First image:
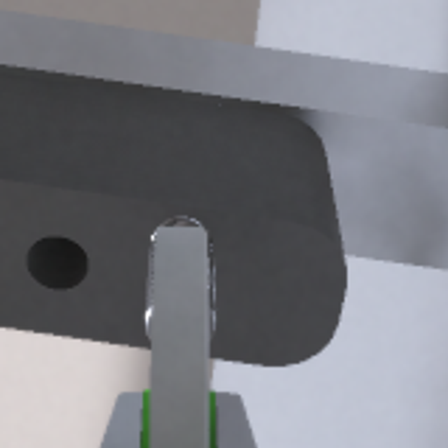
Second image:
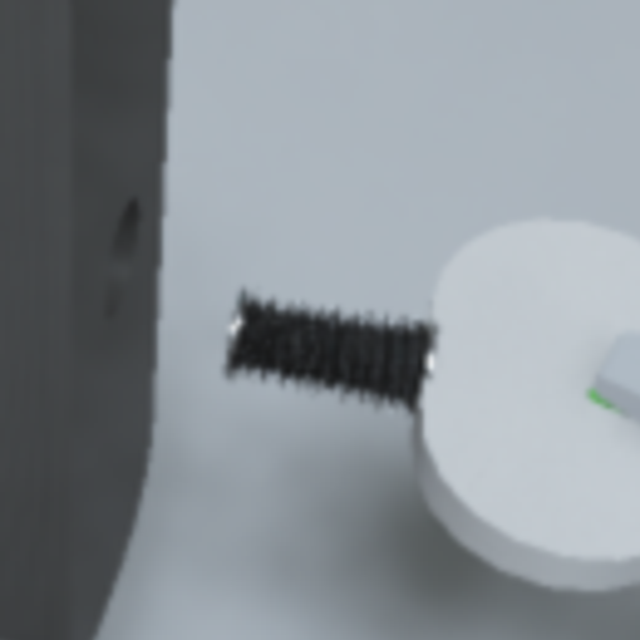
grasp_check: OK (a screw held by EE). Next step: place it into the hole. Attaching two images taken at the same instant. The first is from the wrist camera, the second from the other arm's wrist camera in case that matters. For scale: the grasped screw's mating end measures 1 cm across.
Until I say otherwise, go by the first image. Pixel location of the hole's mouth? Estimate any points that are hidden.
[57, 263]

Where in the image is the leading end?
[181, 243]

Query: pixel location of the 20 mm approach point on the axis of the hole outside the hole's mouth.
[29, 351]

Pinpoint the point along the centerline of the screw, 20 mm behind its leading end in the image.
[180, 326]

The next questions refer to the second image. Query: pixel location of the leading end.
[231, 332]

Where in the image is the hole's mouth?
[122, 258]

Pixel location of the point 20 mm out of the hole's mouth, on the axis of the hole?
[347, 305]

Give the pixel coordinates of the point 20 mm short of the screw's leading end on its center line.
[432, 370]

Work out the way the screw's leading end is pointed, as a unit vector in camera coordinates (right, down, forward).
[-0.97, -0.18, 0.16]

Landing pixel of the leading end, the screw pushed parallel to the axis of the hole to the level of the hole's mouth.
[155, 316]

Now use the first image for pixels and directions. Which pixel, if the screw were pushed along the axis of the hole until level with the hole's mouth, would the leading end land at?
[184, 213]

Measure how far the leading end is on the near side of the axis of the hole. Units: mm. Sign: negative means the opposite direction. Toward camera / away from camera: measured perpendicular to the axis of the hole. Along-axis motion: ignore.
15

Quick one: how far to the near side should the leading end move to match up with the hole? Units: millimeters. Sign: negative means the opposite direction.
-15

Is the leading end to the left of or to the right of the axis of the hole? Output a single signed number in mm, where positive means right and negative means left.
19

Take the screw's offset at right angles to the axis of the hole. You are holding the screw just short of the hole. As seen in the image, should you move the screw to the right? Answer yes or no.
No

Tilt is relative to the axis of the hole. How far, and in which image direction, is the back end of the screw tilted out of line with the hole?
2° to the right

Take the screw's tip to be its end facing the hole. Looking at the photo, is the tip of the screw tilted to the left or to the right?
To the left.

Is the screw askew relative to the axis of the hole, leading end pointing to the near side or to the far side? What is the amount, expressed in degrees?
Far side, 6°

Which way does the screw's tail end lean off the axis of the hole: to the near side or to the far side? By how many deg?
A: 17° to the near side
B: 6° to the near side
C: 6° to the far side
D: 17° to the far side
B

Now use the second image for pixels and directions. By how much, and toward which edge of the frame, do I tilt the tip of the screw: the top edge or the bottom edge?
2° toward the top edge
